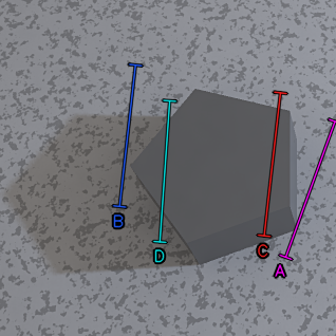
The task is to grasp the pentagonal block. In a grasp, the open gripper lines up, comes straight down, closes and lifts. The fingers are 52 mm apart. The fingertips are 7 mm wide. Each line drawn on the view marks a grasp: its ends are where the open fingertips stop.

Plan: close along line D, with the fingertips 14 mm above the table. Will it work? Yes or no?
No
